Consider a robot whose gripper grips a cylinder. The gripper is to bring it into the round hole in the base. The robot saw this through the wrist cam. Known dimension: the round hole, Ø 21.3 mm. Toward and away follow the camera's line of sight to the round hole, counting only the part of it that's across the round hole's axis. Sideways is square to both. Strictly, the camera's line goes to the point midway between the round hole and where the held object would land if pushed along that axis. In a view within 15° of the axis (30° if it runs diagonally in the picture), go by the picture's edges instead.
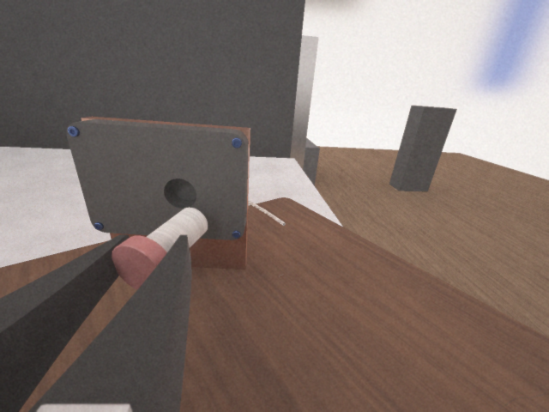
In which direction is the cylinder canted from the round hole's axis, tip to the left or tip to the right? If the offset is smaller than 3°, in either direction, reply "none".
right

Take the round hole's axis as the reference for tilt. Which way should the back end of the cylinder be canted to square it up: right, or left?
It should be canted right.

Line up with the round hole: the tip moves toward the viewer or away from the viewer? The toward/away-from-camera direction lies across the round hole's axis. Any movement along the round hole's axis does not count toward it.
toward

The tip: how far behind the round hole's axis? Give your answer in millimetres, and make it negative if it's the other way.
4.1

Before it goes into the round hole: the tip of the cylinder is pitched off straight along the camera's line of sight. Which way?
Toward the lens

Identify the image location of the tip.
(193, 221)

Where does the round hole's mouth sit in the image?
(180, 193)

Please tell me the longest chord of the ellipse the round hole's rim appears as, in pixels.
34 px

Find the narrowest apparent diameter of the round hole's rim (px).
28 px

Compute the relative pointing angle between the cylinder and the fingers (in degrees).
17°

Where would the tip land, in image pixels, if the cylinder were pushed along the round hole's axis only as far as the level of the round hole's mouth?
(199, 212)
